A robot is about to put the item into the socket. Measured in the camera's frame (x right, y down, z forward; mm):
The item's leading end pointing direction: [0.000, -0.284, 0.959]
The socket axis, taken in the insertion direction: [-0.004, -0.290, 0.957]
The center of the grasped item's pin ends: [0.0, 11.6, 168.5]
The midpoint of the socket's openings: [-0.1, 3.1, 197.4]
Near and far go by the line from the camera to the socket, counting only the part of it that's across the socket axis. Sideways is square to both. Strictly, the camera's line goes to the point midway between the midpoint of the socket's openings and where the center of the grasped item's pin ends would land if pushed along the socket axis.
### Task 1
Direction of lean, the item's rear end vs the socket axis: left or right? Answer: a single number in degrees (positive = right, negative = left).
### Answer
0

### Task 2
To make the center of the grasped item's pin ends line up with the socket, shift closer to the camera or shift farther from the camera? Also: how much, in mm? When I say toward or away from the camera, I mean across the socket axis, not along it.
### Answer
0 mm

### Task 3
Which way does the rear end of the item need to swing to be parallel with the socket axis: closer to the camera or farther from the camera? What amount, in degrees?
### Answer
0°

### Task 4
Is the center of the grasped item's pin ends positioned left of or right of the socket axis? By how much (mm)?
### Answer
0 mm
